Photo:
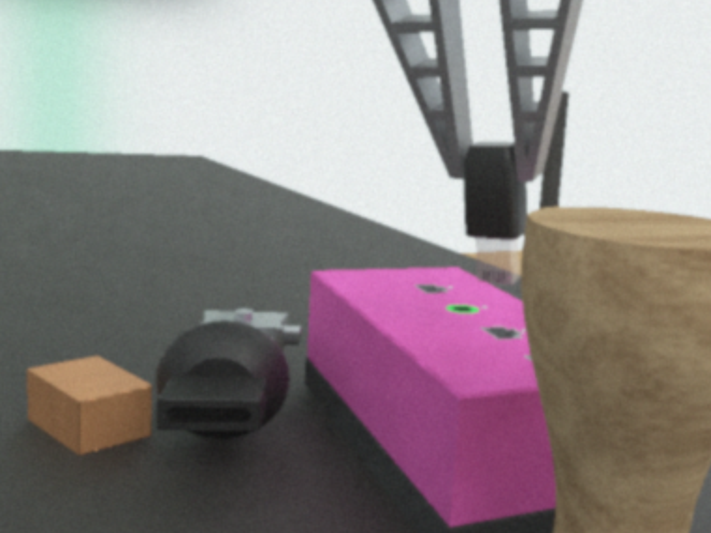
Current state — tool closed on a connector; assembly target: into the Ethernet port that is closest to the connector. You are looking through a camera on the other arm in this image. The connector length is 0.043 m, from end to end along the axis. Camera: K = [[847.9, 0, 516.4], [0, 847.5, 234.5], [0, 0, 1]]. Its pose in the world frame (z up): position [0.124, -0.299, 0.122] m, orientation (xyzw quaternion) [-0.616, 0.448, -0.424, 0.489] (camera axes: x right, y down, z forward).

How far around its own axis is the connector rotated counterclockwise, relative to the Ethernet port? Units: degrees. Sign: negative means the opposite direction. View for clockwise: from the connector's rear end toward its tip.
42
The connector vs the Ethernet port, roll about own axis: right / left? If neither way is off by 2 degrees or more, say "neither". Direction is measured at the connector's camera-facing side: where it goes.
Right
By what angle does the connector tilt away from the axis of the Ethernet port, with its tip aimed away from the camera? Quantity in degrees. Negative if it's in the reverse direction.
4
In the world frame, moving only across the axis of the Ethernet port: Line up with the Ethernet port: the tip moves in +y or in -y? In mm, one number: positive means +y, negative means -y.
-2
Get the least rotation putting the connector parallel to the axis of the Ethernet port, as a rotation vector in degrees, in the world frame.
[5, 6, 0]
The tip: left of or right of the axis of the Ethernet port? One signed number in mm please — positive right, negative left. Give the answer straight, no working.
-2
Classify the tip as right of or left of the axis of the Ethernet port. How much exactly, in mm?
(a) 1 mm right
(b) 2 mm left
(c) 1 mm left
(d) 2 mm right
b
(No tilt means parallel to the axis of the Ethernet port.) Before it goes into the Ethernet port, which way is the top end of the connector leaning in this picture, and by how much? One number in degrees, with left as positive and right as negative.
6°
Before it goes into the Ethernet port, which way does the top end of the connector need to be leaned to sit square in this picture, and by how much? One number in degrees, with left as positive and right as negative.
-6°
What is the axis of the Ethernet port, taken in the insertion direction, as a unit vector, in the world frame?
[0.00, 0.00, -1.00]
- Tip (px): (498, 280)
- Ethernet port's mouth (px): (501, 332)
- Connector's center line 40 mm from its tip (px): (494, 154)
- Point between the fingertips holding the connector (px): (496, 175)
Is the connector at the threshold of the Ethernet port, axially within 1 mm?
No
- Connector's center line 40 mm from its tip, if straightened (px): (508, 153)
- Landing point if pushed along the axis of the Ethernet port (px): (493, 333)
